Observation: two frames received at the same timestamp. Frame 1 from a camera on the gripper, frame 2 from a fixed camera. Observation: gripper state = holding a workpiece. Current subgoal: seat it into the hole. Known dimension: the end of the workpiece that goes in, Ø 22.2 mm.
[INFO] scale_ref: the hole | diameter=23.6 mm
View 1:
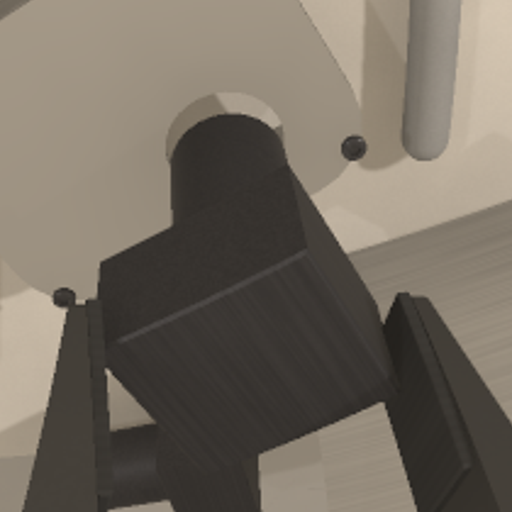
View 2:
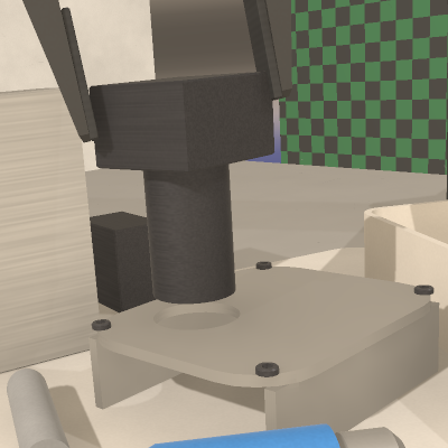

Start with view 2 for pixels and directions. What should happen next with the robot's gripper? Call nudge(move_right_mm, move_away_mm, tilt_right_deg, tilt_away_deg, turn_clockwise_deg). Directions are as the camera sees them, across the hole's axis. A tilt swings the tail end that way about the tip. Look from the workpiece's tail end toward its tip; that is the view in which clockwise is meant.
nudge(0.2, -0.2, 0, 0, 0)
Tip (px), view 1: (228, 164)
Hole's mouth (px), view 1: (225, 145)
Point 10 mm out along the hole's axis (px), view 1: (228, 173)
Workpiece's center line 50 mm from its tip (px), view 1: (250, 349)
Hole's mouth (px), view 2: (196, 315)
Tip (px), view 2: (194, 291)
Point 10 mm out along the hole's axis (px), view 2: (194, 280)
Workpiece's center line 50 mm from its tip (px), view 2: (181, 102)
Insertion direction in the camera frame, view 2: [0.08, 0.96, 0.26]
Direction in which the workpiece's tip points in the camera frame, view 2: [0.08, 0.96, 0.26]
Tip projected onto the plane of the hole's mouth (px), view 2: (195, 315)
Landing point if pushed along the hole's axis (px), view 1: (225, 146)

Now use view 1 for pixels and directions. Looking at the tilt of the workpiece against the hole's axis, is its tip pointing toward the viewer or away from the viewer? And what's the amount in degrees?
0 deg

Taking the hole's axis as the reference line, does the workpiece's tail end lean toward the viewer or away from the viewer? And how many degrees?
0 deg
